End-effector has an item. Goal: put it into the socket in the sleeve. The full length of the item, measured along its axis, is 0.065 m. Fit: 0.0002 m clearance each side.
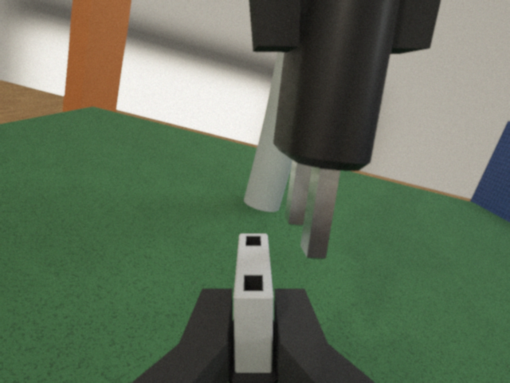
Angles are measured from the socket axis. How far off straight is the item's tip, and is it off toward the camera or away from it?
6°, toward the camera
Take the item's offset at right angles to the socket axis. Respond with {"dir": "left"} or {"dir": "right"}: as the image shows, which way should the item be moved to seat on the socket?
{"dir": "left"}
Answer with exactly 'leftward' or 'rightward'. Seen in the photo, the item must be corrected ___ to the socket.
leftward
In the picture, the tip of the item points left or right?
left
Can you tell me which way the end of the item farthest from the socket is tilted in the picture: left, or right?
Right
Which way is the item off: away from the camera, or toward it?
toward
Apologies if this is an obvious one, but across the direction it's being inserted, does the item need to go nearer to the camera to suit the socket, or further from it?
further
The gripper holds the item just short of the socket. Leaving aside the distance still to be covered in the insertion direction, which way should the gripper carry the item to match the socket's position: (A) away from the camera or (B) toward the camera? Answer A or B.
A
